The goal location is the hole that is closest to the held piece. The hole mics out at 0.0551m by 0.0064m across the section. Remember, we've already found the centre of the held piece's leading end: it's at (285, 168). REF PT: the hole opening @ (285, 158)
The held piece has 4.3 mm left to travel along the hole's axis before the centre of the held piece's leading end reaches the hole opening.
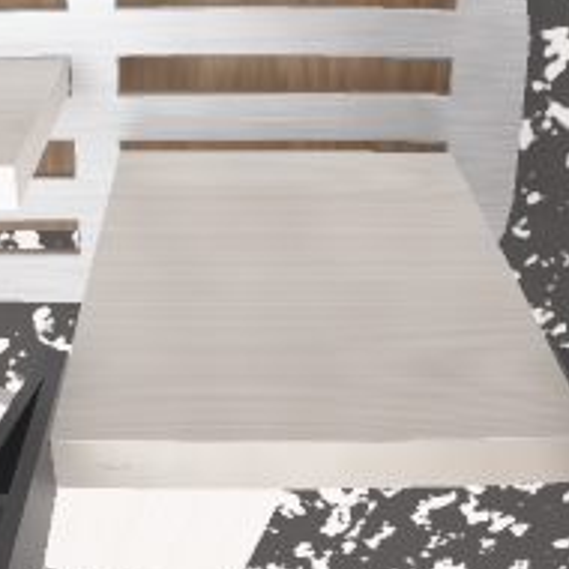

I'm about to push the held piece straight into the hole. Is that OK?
Yes. It's lined up and straight, so push it straight in.
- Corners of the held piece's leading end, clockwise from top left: (119, 151), (450, 152), (447, 185), (121, 184)
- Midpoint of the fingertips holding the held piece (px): (314, 378)
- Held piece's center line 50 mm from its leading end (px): (305, 314)
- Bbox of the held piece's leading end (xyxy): [119, 151, 450, 185]
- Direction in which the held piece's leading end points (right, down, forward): [0.00, -0.45, 0.89]
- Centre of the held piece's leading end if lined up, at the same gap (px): (286, 168)
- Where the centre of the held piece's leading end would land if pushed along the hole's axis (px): (284, 158)
